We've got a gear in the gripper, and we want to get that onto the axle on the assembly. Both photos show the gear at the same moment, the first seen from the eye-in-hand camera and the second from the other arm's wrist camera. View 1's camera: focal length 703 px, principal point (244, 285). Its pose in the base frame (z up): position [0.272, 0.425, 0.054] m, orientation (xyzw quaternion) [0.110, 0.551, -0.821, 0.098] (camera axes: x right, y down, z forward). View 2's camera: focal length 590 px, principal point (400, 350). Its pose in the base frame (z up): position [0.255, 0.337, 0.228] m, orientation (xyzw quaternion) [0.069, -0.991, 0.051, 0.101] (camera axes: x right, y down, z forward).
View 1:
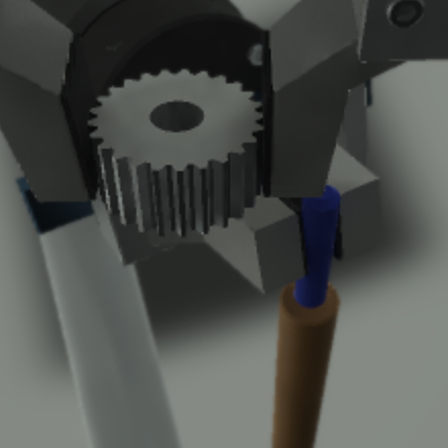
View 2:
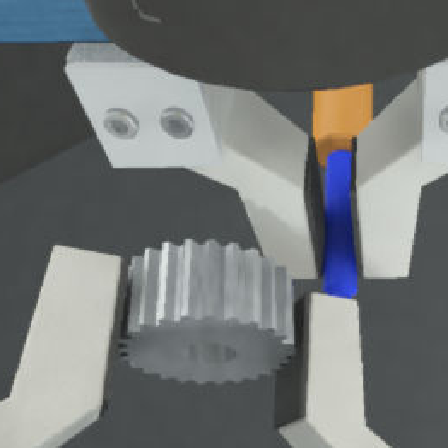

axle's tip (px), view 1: (322, 191)
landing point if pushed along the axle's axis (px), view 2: (213, 272)
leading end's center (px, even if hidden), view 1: (181, 181)
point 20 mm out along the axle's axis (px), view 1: (332, 102)
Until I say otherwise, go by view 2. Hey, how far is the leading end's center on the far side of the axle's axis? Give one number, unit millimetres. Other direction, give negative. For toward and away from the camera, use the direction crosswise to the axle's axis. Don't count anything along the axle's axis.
-7.6
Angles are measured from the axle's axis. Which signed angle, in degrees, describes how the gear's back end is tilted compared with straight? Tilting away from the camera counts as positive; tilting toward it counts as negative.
-6°
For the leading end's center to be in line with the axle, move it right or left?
right
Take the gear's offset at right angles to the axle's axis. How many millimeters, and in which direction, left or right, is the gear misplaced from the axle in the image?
23.9 mm, left
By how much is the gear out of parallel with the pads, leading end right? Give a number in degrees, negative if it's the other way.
-2
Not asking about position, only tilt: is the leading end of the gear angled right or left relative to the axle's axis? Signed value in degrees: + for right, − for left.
-3
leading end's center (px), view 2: (212, 285)
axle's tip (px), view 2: (340, 297)
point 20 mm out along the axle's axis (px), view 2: (339, 393)
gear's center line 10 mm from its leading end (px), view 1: (178, 134)
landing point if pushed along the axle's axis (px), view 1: (182, 191)
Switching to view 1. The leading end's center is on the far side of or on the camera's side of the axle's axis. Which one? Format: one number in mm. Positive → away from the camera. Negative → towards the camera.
0.1
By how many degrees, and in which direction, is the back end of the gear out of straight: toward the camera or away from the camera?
7°, away from the camera
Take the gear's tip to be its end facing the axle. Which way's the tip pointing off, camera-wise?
Toward the camera.
